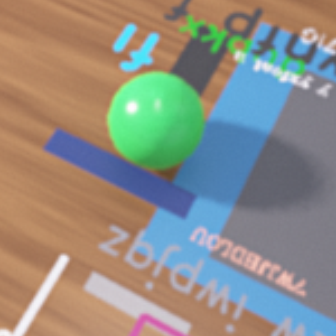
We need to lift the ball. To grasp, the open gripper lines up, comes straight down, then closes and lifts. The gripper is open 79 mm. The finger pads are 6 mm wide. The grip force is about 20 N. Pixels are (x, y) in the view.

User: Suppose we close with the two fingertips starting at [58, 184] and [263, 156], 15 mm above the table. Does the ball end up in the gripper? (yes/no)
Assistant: no
